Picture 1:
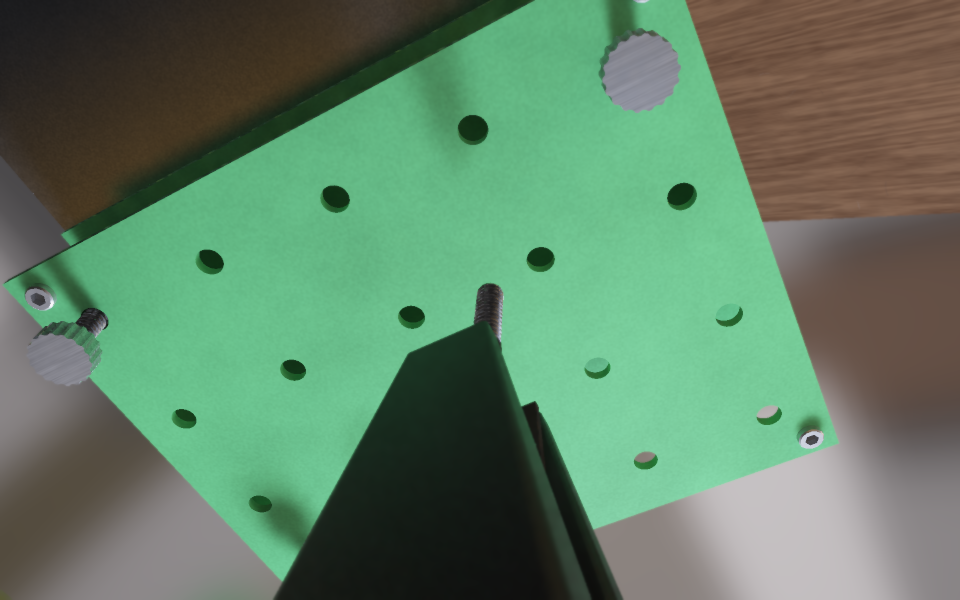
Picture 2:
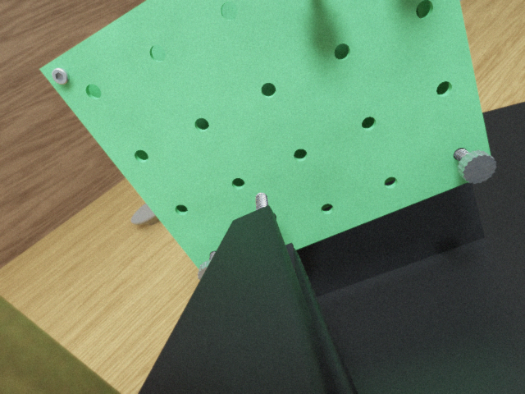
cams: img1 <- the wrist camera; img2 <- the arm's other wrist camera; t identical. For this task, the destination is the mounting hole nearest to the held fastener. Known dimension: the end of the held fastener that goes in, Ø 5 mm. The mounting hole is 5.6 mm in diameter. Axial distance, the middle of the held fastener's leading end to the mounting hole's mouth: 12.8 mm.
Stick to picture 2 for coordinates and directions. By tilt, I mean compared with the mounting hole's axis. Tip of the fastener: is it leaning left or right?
Left.

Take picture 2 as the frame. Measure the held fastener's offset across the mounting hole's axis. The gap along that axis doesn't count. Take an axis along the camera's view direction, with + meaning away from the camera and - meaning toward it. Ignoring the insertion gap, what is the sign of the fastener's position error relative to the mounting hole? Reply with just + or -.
-

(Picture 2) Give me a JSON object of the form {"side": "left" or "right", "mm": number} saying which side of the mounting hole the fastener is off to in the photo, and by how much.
{"side": "right", "mm": 10.0}

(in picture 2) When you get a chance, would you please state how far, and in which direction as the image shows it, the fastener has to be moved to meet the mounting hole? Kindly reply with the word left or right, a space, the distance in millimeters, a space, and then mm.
left 10.0 mm
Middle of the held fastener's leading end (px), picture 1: (490,293)
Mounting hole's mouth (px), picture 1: (540,259)
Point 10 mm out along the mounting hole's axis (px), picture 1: (544,283)
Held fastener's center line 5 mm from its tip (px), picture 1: (489,308)
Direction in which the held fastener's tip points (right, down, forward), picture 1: [0.06, -0.52, 0.85]
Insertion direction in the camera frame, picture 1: [0.00, -0.50, 0.87]
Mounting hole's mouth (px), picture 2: (238,183)
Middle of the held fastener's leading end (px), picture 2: (261,197)
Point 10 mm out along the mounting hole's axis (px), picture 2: (236,195)
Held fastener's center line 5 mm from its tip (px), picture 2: (262,203)
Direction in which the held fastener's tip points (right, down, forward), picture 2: [-0.06, -0.47, 0.88]
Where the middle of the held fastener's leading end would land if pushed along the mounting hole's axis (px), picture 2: (261,182)
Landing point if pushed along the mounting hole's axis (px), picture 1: (489,261)
